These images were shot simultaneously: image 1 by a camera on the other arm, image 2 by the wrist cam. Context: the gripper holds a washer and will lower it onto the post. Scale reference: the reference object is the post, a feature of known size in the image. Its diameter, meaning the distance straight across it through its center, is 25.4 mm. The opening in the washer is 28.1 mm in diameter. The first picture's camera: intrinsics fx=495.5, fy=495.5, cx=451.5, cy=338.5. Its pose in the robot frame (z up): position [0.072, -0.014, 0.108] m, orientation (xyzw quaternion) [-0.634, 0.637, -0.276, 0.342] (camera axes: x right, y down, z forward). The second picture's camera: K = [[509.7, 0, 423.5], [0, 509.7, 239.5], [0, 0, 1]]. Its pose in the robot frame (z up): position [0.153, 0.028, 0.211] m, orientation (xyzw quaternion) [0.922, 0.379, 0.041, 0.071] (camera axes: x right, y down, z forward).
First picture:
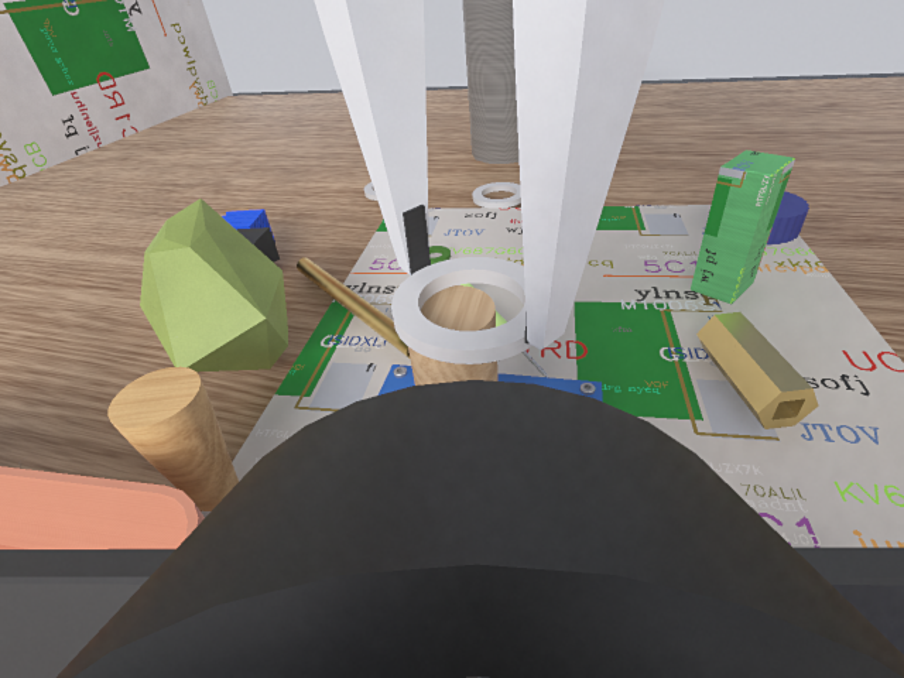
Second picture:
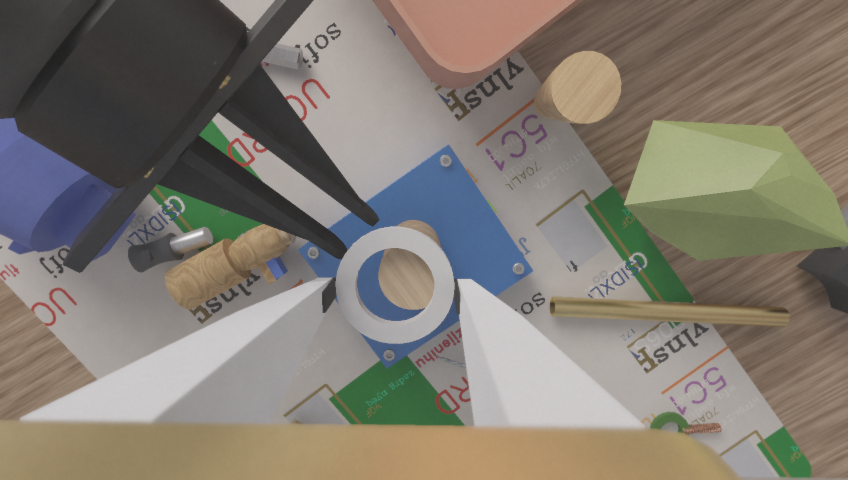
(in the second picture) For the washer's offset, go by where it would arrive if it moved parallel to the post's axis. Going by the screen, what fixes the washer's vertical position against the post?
Bring it higher

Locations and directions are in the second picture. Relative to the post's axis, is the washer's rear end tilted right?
no

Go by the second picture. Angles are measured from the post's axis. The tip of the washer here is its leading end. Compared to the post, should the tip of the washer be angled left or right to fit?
Left.

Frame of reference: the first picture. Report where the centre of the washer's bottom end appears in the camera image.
[471, 312]

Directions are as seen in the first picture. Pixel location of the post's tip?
[448, 310]

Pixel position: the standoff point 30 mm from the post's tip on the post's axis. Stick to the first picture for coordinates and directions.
[437, 205]

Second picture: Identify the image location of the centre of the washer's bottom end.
[395, 283]

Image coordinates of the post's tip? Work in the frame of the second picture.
[413, 276]

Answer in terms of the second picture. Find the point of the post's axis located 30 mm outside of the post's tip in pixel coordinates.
[413, 298]

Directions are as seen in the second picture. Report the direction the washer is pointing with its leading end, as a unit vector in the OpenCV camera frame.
[0.01, -0.16, 0.99]

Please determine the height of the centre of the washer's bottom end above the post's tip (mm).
0.8 mm

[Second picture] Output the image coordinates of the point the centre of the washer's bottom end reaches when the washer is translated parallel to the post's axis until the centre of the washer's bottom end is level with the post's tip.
[395, 283]

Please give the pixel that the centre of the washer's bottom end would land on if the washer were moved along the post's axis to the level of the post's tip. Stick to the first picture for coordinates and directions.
[472, 314]

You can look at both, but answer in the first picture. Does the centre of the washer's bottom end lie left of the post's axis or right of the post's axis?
right

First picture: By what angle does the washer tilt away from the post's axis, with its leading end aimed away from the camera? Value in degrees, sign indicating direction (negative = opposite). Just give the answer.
1
